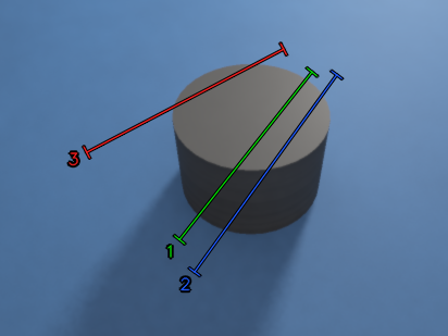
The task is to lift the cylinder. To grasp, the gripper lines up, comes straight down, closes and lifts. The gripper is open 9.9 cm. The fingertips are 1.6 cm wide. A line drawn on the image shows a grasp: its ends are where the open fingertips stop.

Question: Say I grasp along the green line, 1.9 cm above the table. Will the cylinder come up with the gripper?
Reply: Yes
